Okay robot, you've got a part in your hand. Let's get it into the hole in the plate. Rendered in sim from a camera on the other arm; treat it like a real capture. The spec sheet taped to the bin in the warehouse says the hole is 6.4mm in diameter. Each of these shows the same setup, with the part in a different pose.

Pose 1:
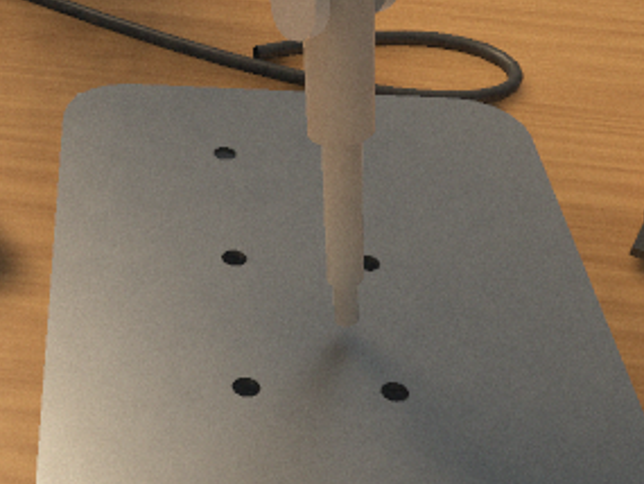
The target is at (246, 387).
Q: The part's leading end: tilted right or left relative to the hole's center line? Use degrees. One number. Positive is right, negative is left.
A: +12
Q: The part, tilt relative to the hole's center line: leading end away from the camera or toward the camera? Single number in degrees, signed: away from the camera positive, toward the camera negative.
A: -4
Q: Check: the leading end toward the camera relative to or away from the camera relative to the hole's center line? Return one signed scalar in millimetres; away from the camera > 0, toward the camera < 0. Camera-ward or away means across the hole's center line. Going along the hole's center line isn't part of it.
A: +24
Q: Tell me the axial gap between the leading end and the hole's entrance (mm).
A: 4 mm

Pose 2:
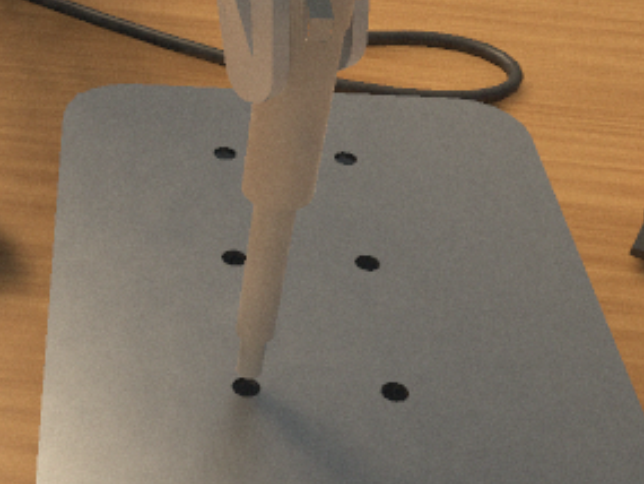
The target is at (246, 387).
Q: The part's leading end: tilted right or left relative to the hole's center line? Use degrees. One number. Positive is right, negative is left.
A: 0
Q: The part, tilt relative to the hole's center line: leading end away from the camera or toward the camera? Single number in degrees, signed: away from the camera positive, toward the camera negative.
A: 0
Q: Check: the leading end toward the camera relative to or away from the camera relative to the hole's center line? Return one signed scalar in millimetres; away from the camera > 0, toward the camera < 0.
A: 0
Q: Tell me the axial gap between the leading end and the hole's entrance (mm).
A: 5 mm

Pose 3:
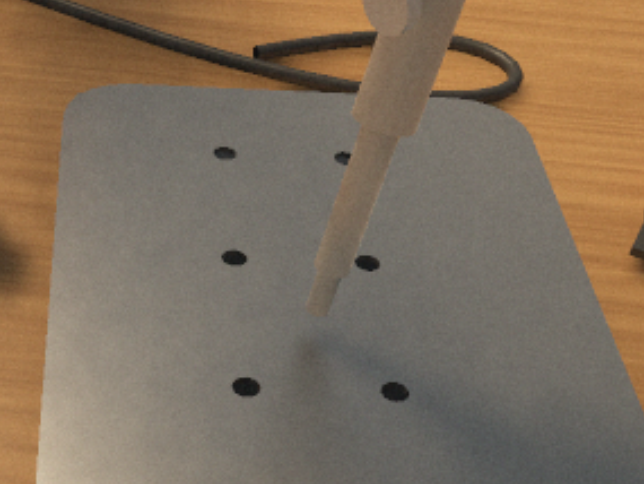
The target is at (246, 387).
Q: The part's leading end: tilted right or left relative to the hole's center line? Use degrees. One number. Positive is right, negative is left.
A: -7
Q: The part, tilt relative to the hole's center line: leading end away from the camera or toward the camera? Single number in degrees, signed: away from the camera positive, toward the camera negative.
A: -9
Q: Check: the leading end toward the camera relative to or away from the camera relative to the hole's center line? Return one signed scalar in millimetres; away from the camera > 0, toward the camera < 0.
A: +23
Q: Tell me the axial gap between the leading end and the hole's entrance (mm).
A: 6 mm

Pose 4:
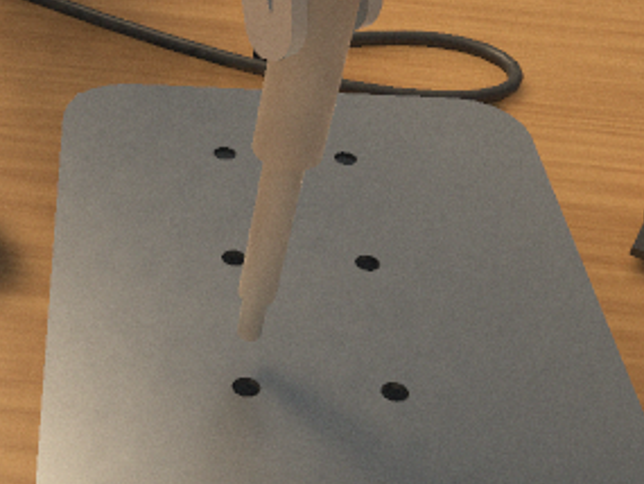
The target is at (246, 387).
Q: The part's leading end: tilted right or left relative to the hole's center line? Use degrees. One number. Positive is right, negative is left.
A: -2
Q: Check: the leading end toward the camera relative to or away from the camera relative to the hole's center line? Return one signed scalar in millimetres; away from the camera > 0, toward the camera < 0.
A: +9
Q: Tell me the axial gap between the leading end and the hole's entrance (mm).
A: 8 mm

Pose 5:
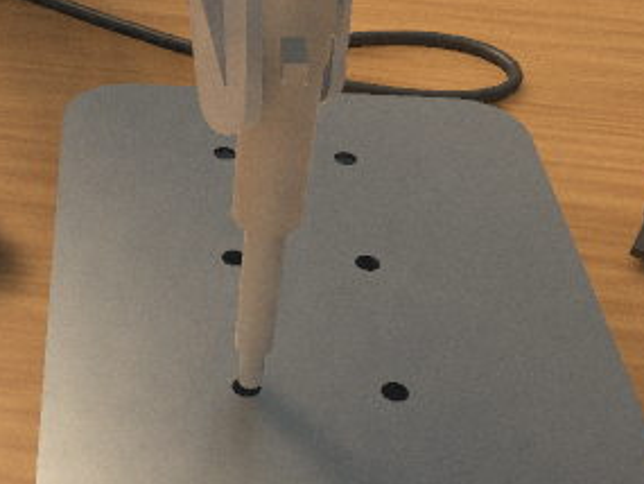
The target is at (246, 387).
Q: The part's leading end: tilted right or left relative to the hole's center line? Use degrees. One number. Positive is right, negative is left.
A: +2
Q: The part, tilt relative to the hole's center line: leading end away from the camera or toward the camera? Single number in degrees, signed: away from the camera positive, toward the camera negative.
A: +4
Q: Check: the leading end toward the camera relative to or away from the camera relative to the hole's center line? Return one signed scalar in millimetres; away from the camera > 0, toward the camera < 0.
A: +2
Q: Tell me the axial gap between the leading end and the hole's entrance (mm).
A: 1 mm

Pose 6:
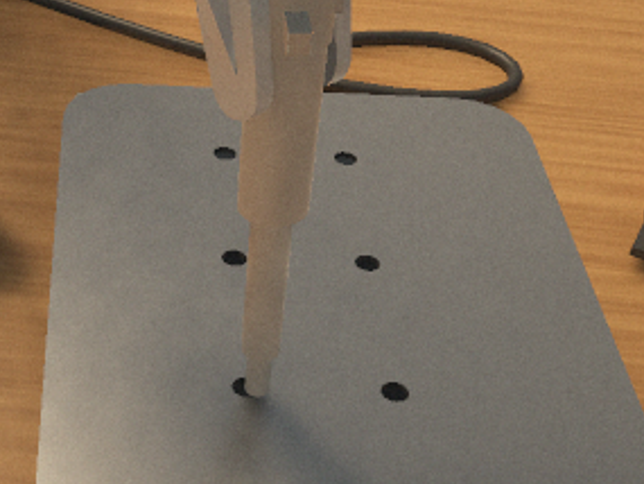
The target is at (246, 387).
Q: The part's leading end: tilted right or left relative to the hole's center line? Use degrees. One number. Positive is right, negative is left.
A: +4
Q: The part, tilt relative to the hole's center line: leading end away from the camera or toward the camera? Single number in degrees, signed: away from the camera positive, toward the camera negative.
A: -1
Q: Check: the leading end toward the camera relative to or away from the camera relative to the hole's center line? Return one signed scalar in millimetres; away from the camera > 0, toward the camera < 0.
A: -2
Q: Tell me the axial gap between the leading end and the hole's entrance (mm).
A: 2 mm
